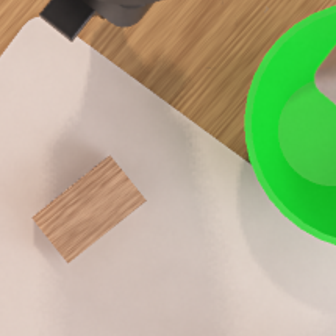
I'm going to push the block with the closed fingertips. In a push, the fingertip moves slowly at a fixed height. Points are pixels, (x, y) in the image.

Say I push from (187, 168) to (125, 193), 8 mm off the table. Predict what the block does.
It slides along with almost no turn.
